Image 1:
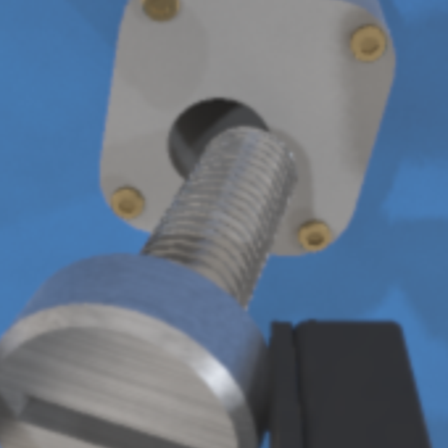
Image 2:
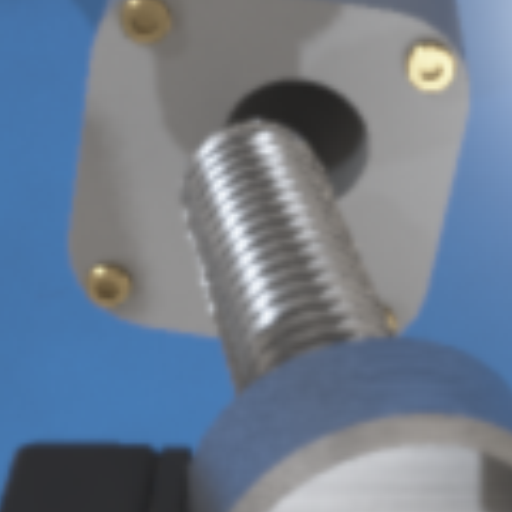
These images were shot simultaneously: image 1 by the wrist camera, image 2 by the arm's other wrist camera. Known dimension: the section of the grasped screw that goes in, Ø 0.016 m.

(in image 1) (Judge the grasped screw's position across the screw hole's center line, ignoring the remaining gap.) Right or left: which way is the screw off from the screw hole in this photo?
It's off to the right.
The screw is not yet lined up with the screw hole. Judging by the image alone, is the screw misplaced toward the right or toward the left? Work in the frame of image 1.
Toward the right
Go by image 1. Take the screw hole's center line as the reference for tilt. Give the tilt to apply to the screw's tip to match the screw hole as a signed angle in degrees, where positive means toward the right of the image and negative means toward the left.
-13°
